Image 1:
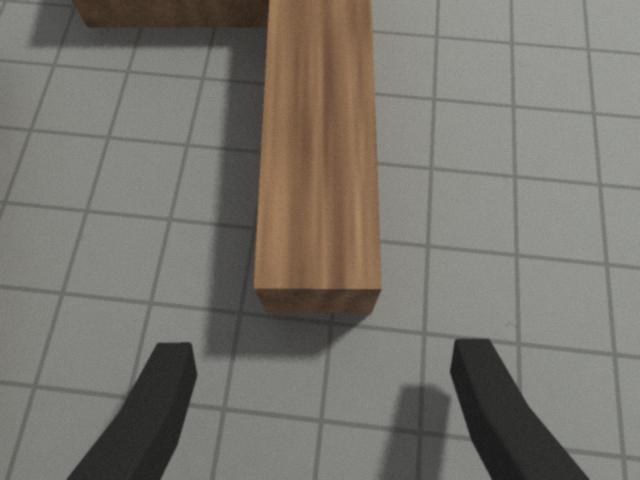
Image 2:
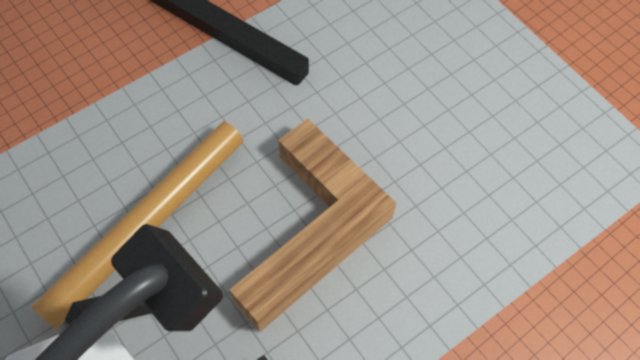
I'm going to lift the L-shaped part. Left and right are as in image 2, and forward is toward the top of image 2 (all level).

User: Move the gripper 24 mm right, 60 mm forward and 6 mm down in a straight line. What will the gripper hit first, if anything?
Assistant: The L-shaped part
